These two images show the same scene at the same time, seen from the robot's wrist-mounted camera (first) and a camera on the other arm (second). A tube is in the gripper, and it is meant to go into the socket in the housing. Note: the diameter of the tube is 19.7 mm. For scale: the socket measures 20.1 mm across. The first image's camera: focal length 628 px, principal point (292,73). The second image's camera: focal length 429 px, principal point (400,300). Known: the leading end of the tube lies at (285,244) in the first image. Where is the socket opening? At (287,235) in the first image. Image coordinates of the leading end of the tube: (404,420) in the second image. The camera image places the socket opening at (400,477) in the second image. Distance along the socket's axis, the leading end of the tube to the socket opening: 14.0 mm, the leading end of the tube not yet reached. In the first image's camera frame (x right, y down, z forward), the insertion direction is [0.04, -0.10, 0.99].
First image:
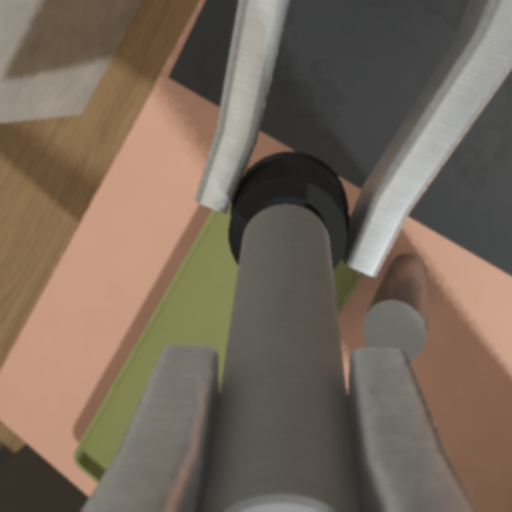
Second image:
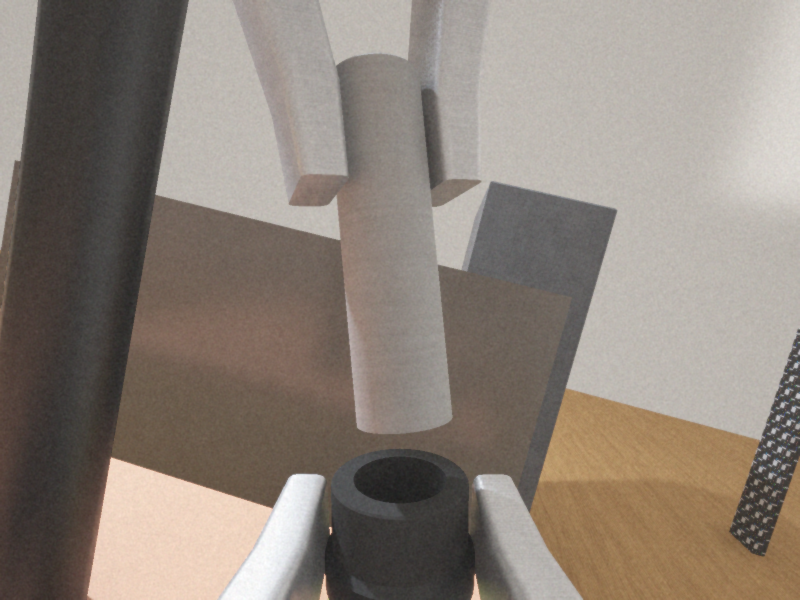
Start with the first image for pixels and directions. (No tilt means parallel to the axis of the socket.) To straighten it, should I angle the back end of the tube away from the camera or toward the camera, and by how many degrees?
Toward the camera, 8 degrees

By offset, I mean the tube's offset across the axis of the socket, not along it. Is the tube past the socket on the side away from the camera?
No

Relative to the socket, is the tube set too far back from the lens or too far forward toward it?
Too far forward toward the lens, 3.3 mm.

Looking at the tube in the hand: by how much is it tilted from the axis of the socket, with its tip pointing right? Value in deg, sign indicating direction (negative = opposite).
-3
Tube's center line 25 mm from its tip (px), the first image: (284,312)
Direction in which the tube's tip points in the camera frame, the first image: [0.00, -0.25, 0.97]
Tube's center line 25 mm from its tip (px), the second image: (393,299)
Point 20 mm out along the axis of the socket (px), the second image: (400,387)
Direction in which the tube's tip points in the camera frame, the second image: [0.09, 1.00, -0.03]
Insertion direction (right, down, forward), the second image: [0.00, 1.00, 0.09]
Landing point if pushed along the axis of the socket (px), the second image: (404,485)
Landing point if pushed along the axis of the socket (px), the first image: (288,223)

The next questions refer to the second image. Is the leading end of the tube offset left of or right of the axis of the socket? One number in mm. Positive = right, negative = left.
+1.0

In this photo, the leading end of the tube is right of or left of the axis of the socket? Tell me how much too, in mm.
Right, 1.0 mm
